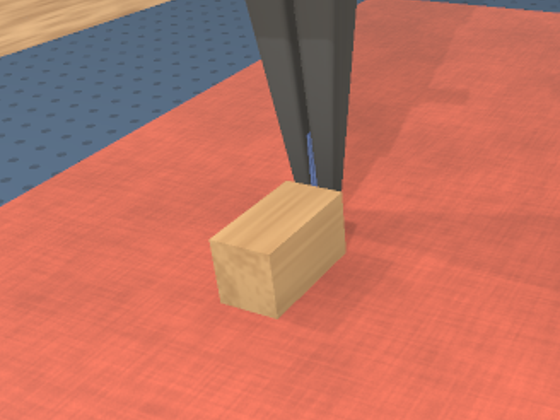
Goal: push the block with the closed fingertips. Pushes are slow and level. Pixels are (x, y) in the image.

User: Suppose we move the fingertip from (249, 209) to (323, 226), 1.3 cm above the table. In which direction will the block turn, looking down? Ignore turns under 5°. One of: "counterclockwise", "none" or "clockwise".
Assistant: clockwise
